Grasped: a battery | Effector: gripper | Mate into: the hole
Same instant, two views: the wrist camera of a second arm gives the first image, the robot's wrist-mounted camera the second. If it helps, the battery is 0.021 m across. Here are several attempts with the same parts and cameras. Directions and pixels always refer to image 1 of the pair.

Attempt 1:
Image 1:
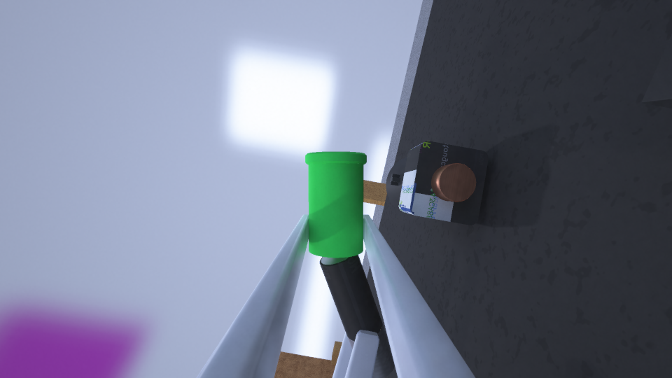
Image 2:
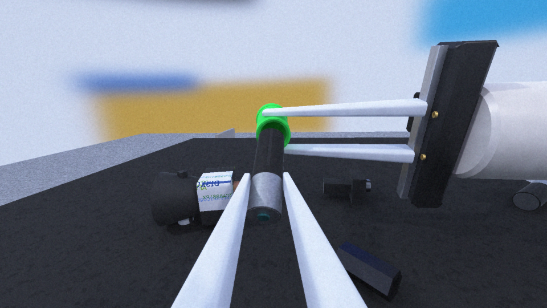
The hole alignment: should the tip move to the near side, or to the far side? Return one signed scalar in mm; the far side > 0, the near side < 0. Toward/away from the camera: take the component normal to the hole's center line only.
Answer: -1.7
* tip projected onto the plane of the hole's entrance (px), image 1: [337, 248]

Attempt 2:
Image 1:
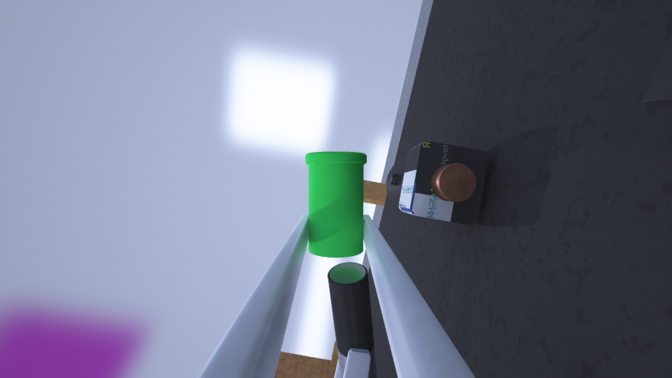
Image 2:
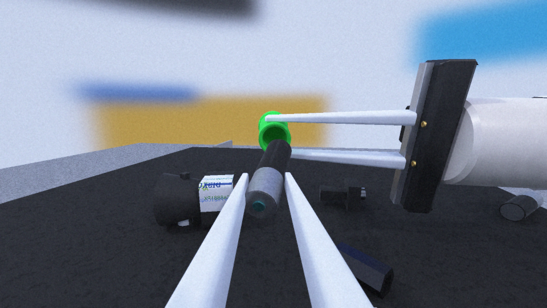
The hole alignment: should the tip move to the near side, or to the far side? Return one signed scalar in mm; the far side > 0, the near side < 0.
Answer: 3.2
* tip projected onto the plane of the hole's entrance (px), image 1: [347, 251]
